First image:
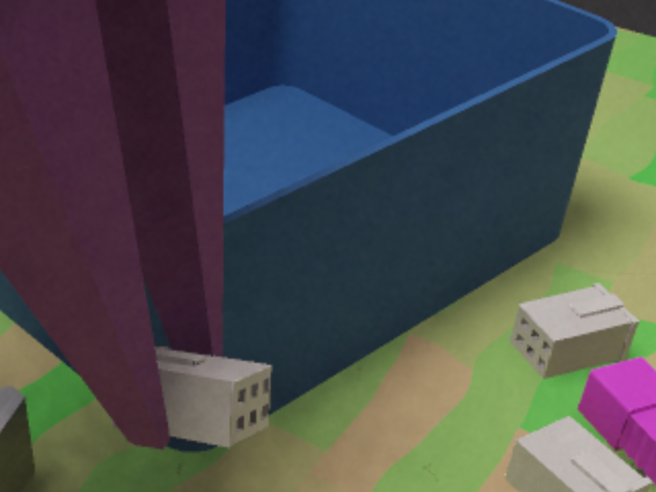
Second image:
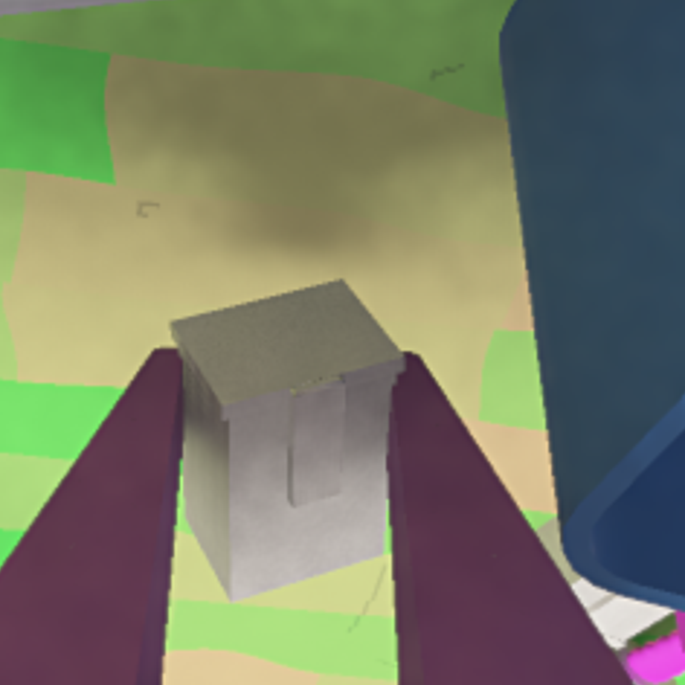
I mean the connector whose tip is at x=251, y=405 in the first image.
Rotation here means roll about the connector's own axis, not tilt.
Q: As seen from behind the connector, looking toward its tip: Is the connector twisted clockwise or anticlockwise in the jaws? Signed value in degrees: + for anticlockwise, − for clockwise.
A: 24

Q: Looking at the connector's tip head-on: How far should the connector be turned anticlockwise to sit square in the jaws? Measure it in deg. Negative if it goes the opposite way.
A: 24

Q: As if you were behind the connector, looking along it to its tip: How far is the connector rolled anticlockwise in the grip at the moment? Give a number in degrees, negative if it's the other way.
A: 24
